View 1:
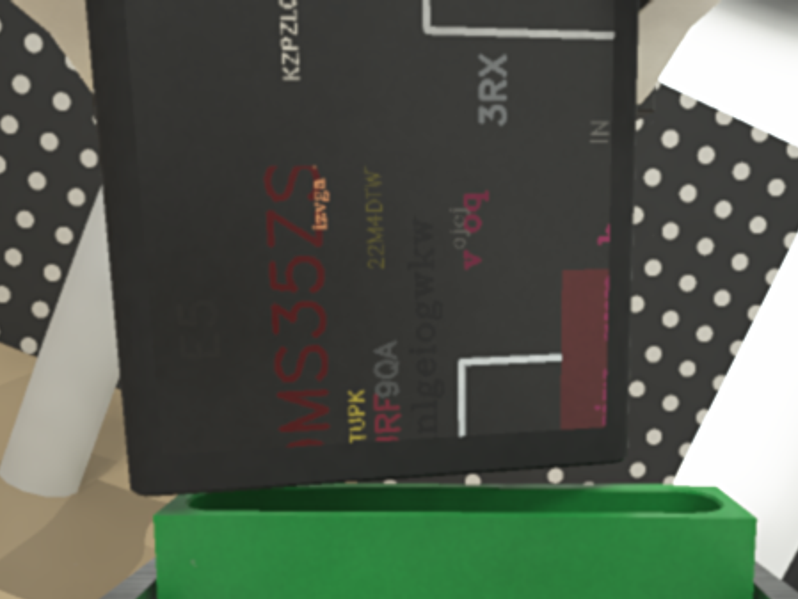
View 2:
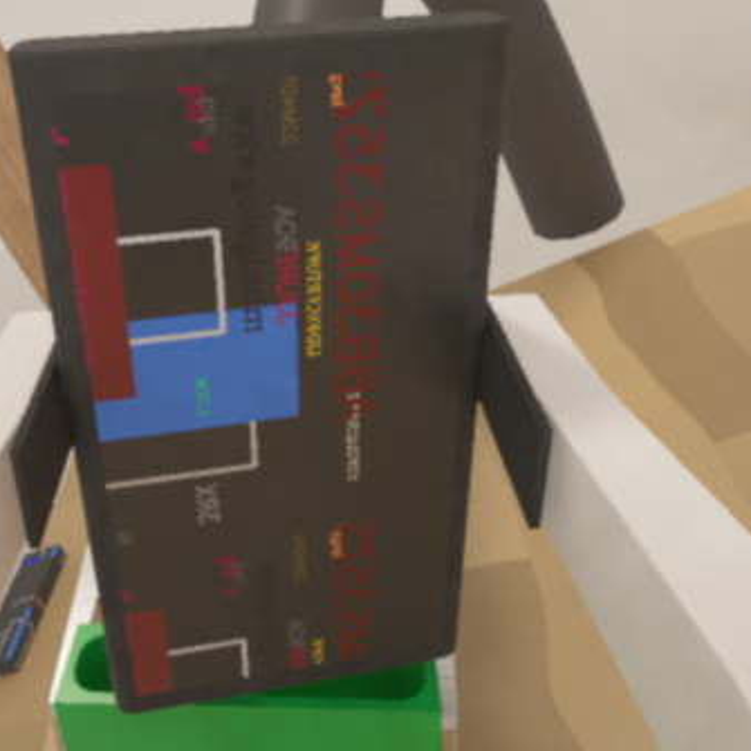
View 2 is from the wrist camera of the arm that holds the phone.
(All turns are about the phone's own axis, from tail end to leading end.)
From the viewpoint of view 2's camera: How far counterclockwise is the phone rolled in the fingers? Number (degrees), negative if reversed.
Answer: 8
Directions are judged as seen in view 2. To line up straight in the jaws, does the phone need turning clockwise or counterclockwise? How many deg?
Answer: 8 degrees clockwise
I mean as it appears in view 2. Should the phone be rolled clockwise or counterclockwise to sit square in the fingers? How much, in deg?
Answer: 8 degrees clockwise
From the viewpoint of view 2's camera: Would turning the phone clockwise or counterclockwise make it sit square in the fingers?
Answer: clockwise
